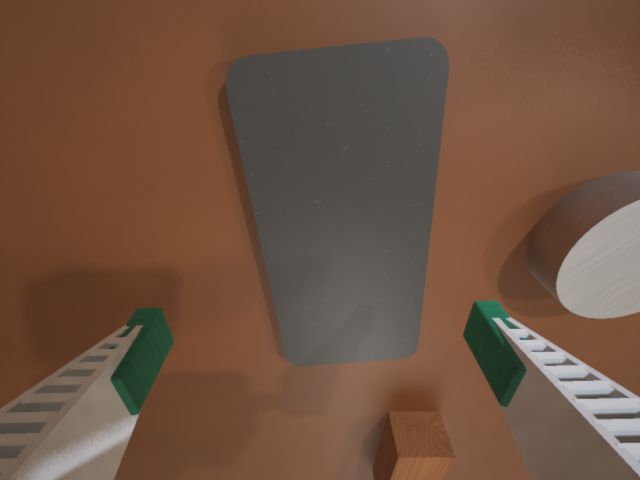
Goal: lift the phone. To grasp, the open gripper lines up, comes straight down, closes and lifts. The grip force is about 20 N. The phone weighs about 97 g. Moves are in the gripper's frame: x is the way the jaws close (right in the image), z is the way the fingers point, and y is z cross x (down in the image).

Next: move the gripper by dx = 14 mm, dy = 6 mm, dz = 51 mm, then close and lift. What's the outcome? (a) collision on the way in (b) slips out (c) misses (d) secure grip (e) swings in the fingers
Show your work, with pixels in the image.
Open fingertips: [244, 252] and [446, 249]
Their height above the table: 6 mm
Way in: clear.
The fingers overlap it by 3 mm from their tips.
Width at the pads: 78 mm
Once gripped, the pads press on it about 5° from head-on.
Weight: about 97 g
Center of mass: [344, 245], 2 mm horizontally from the middle of where it's gripped
The pads can hold that.
Answer: d

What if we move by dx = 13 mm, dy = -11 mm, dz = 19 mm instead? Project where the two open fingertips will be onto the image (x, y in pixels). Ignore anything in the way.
[217, 263] and [486, 258]

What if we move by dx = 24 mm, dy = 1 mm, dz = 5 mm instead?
[245, 314] and [528, 309]

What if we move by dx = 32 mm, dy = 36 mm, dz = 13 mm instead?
[279, 359] and [508, 354]

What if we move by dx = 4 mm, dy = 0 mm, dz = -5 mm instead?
[175, 336] and [486, 330]

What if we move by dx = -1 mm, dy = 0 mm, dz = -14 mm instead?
[145, 360] and [483, 353]

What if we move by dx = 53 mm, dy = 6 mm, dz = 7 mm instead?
[331, 318] and [602, 312]

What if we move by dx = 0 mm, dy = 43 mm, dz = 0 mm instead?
[197, 401] and [442, 396]

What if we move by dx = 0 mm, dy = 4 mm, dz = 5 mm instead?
[177, 323] and [458, 317]
